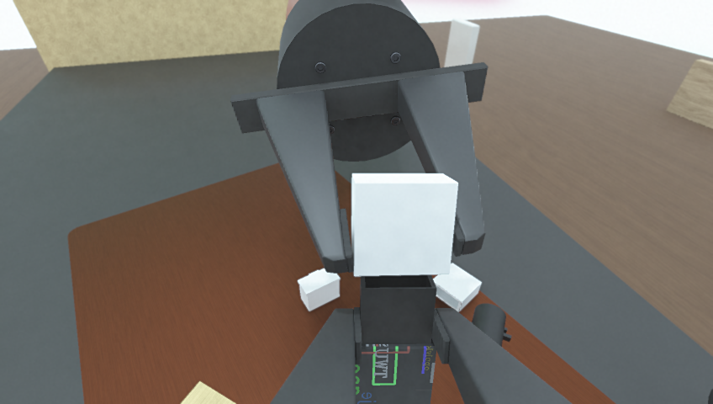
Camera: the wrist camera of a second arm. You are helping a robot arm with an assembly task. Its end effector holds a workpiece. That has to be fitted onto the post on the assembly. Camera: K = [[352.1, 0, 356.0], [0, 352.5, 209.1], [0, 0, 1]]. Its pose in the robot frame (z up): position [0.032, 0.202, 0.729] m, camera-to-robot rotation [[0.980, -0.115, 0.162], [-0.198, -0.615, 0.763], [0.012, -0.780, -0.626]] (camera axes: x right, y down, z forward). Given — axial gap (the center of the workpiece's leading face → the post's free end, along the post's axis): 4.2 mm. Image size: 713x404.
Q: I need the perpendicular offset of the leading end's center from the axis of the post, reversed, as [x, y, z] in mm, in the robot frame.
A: [-0.5, -1.8, 0.6]

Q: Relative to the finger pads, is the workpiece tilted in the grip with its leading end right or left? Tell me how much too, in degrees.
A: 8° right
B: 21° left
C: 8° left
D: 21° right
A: C

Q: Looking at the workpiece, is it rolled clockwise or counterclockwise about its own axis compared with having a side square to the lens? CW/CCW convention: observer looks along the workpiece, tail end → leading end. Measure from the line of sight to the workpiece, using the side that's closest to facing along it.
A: counterclockwise

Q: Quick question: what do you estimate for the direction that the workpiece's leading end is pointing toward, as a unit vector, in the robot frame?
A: [-0.08, -0.38, -0.92]

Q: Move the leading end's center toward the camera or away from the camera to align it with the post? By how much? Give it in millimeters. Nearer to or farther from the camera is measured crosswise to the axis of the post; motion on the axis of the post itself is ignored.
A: toward, 1.9 mm

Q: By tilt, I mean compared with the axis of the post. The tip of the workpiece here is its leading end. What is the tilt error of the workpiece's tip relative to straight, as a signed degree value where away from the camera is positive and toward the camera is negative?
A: -5°

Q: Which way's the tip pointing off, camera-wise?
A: Toward the camera.

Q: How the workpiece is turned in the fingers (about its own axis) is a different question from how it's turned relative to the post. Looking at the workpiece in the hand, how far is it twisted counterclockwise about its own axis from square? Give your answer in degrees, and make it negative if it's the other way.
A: 0

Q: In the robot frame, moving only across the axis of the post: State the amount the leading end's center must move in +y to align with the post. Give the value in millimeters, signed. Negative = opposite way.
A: -1.8

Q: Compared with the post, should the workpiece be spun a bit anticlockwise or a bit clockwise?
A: clockwise

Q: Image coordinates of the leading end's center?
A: (397, 265)

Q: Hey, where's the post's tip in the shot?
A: (397, 280)

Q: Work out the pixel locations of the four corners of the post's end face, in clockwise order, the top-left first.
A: (360, 273), (430, 273), (436, 288), (361, 288)

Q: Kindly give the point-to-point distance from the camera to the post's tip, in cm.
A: 11.1 cm

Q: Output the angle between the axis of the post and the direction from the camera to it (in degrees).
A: 58°

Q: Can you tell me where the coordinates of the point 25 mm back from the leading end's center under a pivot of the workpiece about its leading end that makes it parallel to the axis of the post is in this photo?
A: (402, 188)

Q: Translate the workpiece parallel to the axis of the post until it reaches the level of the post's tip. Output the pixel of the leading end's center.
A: (397, 277)
